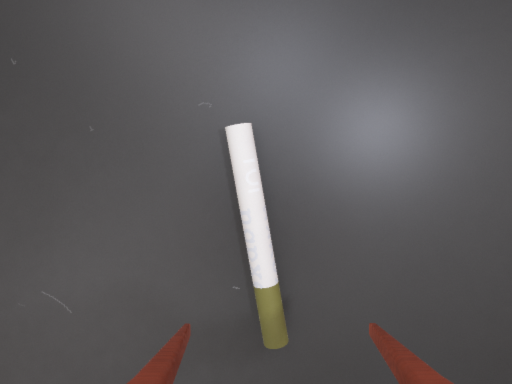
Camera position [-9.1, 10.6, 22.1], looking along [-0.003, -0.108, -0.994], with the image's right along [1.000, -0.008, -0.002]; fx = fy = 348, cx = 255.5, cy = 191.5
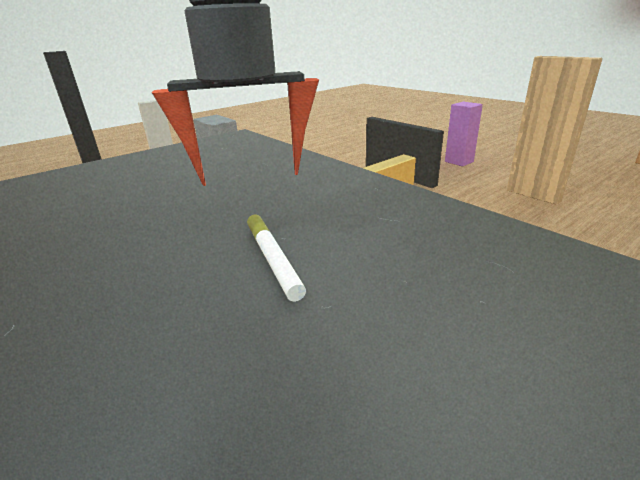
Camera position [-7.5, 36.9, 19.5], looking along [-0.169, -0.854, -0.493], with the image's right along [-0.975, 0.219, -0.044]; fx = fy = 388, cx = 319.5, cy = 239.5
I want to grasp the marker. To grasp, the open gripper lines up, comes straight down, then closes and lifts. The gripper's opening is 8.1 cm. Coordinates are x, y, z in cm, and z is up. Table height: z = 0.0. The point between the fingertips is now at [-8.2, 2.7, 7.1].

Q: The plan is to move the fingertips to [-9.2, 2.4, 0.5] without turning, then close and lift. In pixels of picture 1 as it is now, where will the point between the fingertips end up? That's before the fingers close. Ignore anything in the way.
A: [257, 281]

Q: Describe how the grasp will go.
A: It's held firmly, and lifts cleanly.
